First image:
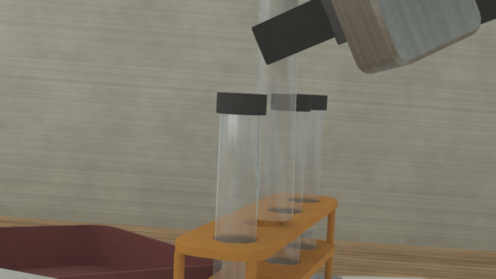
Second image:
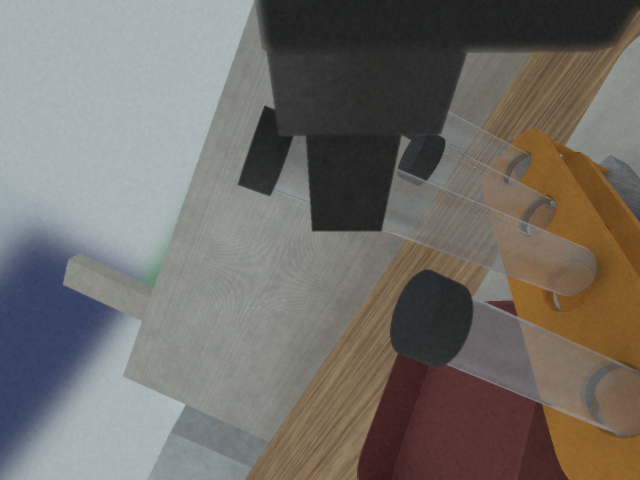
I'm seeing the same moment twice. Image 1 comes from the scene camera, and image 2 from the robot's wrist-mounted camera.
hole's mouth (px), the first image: (263, 222)
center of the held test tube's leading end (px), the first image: (274, 217)
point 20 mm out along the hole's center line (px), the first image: (264, 186)
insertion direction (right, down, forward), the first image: [-0.05, 1.00, 0.08]
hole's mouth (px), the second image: (566, 285)
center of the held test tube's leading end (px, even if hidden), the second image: (571, 270)
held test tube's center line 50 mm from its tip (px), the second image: (464, 229)
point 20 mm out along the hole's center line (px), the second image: (524, 265)
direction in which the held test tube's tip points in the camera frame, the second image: [0.92, 0.31, 0.25]
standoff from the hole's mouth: 3.4 mm
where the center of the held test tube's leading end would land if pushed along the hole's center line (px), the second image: (579, 274)
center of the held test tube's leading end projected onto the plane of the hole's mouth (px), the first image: (274, 223)
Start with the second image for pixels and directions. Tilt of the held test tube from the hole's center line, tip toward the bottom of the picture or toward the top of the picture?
up
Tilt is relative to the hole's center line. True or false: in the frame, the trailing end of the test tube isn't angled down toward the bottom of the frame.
False
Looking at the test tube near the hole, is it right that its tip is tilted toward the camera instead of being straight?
No
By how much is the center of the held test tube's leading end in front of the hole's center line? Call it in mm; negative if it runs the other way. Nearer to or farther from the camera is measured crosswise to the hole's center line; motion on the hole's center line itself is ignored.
2.1
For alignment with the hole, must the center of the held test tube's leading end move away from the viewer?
yes
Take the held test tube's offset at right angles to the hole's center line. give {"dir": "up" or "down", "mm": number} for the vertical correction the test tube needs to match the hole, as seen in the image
{"dir": "down", "mm": 5.7}
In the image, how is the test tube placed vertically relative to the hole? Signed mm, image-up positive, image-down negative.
+5.7 mm
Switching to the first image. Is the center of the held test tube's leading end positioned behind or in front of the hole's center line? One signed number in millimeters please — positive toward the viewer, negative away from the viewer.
0.6
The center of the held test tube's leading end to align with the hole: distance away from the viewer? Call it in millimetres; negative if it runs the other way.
0.6
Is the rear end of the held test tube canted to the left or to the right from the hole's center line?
left
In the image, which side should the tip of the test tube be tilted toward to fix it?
Left
